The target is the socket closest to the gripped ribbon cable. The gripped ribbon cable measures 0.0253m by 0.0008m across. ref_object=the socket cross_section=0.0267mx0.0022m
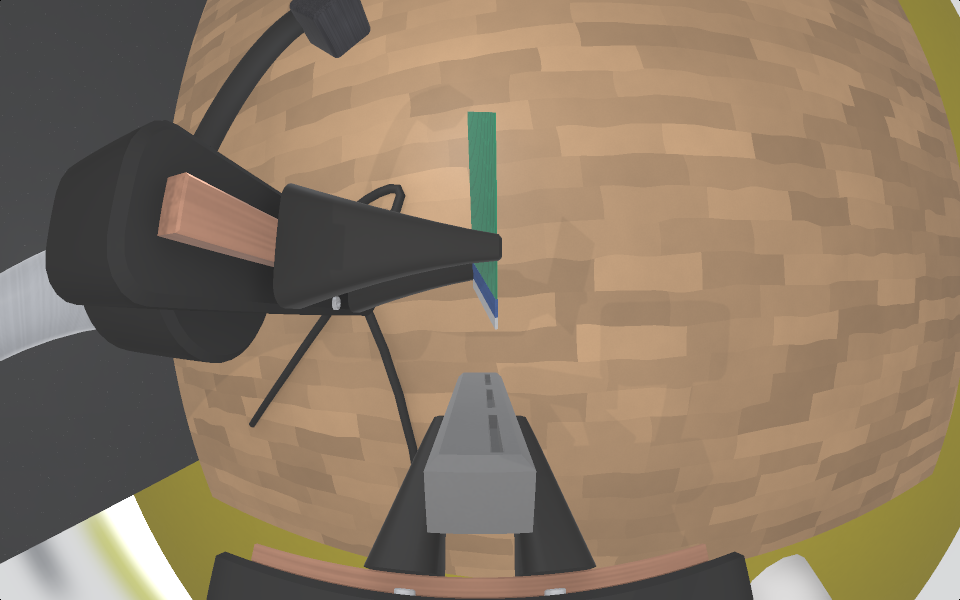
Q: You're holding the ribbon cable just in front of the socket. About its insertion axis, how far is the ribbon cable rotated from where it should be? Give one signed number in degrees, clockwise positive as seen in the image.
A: -15°
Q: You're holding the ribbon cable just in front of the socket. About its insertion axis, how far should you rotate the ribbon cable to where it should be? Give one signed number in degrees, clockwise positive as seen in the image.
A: +15°
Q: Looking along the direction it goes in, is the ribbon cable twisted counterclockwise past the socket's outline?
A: Yes.
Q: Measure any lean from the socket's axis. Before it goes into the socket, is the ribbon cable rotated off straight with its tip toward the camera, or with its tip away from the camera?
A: It's rotated with its tip away from the camera.
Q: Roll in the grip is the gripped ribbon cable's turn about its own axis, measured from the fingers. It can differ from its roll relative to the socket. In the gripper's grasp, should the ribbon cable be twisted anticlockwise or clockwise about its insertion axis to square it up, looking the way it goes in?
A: Clockwise
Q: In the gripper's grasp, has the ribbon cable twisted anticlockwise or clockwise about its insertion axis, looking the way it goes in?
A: Anticlockwise
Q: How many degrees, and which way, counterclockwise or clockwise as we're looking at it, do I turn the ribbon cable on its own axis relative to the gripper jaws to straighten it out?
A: 14 degrees clockwise
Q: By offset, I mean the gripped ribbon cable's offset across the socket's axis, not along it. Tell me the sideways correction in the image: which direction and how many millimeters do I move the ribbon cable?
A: Right, 2 mm
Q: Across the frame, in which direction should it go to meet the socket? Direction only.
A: right
